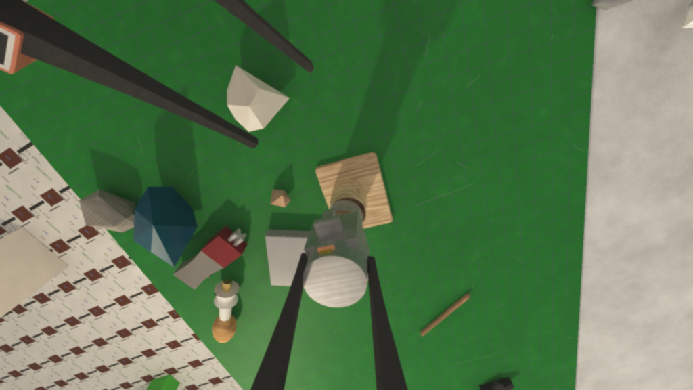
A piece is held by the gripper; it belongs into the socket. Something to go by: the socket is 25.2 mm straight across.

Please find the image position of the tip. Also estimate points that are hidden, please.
(345, 215)
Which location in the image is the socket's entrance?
(348, 213)
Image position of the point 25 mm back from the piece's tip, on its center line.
(342, 234)
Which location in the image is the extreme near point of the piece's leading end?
(346, 200)
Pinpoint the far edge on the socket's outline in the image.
(347, 228)
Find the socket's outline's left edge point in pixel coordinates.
(330, 212)
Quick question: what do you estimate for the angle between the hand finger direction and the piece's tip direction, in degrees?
4 degrees
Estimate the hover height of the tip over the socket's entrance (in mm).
3.4 mm
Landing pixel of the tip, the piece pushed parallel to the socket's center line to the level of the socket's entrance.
(345, 212)
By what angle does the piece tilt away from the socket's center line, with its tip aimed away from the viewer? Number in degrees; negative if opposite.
+3
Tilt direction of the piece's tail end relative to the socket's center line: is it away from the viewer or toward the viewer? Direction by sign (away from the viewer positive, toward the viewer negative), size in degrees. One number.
-3
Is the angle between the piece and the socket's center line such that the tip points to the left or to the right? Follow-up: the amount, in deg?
right, 3 degrees
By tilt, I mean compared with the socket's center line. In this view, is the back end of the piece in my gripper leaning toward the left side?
Yes
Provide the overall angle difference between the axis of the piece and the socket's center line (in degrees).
4 degrees
